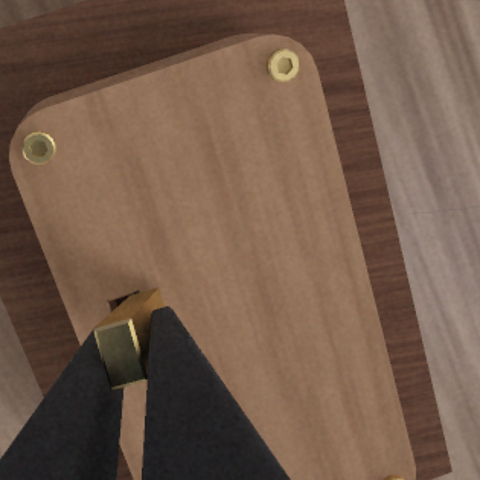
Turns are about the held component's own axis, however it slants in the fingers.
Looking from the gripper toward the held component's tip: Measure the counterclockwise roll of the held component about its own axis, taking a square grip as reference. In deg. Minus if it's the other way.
0
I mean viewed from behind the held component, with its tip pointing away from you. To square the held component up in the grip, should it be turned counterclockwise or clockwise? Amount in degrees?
0 degrees
